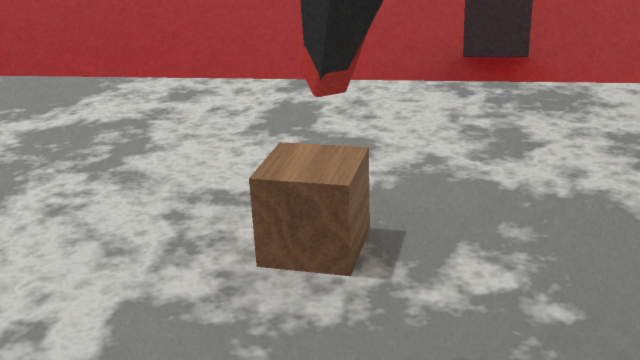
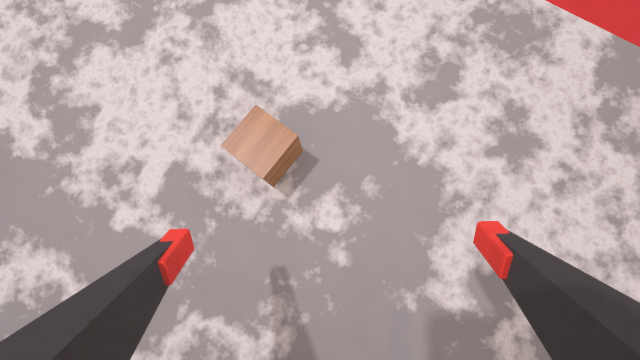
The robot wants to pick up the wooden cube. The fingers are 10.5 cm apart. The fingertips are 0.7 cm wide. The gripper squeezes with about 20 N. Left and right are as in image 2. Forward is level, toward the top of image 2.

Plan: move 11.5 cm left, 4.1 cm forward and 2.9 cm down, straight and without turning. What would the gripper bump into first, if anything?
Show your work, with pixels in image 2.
Path of the gripper's tip: (331, 235) to (104, 154)
Height above the table: 7.3 cm to 4.4 cm
Nothing is in the way.
Answer: Nothing

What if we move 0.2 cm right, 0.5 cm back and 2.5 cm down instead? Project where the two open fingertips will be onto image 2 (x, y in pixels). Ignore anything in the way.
(222, 248) and (454, 243)

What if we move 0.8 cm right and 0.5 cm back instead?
(212, 253) and (498, 246)

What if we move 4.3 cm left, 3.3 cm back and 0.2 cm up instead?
(64, 333) and (359, 329)
